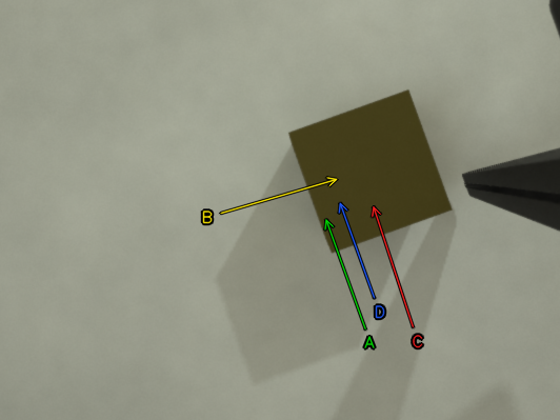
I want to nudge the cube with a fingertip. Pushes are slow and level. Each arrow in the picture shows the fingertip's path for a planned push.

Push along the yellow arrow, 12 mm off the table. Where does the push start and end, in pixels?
From (220, 213) to (336, 179)

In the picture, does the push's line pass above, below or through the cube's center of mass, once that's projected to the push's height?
Through it

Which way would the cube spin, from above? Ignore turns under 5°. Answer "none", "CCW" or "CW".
none
